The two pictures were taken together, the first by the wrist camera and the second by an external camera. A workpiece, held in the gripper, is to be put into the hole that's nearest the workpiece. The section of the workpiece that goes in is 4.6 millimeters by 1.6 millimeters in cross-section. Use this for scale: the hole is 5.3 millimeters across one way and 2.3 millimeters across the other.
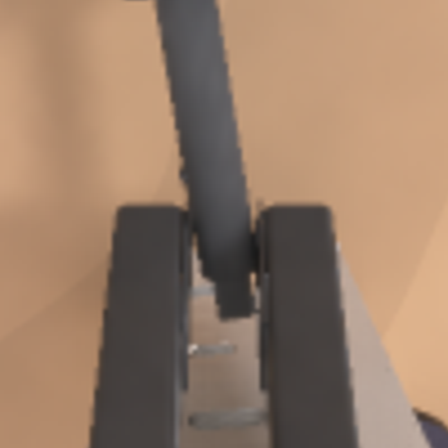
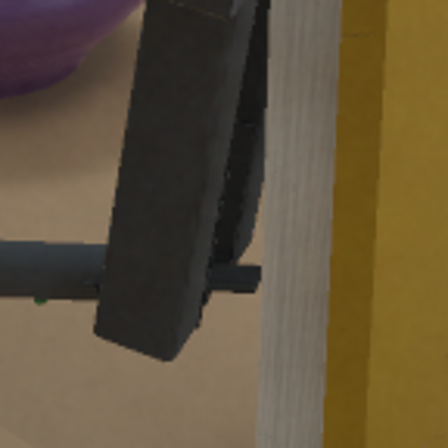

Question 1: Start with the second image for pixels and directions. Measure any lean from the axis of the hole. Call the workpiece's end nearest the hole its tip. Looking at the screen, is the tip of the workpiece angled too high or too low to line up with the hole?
Too high
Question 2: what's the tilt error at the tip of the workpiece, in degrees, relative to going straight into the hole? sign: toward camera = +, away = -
-3°
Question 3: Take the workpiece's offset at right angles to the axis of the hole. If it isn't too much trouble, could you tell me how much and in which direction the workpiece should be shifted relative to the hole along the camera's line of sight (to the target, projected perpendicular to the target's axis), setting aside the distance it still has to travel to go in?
1.8 mm toward the camera
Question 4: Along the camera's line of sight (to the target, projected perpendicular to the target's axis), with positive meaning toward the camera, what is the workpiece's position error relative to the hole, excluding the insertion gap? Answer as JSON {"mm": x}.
{"mm": -1.8}
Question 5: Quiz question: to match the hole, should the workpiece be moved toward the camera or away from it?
Toward it
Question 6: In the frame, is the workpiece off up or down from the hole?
up
